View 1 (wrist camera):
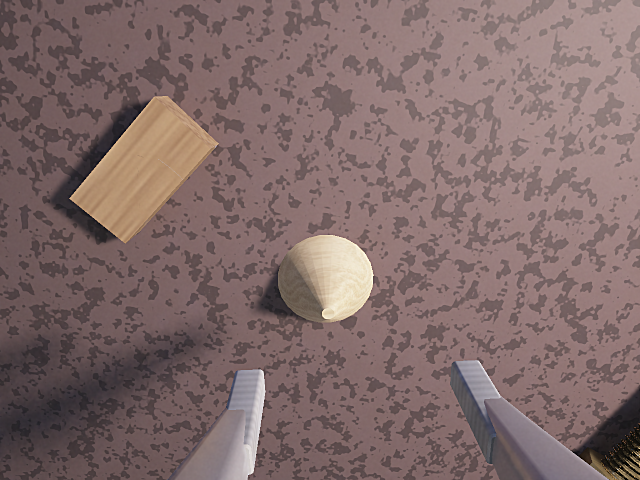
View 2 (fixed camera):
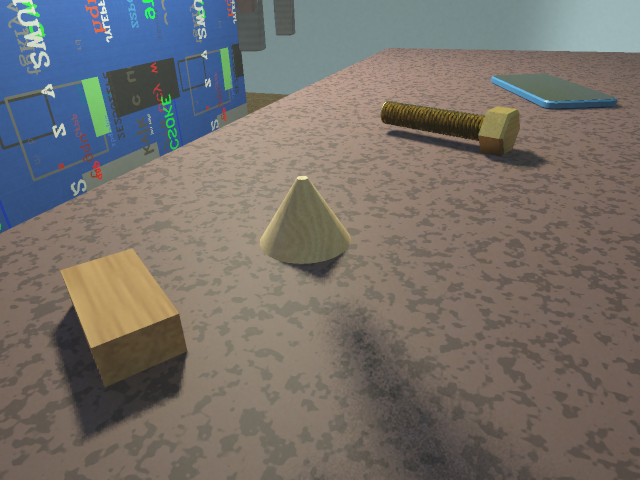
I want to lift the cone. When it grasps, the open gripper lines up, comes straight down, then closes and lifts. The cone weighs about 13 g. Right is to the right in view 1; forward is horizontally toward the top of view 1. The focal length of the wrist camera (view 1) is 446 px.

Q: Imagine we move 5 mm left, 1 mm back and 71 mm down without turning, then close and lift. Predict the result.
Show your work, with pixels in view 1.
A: Open fingertips: (269, 279) and (390, 274)
Their height above the table: 22 mm
Way in: clear.
The fingers overlap it by 2 mm from their tips.
They meet a corner or a slope.
That's too steep for friction to hold.
Answer: It slips out as the fingers close.

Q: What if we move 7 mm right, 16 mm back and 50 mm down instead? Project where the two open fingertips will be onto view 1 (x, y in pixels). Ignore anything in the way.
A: (296, 336) and (427, 330)
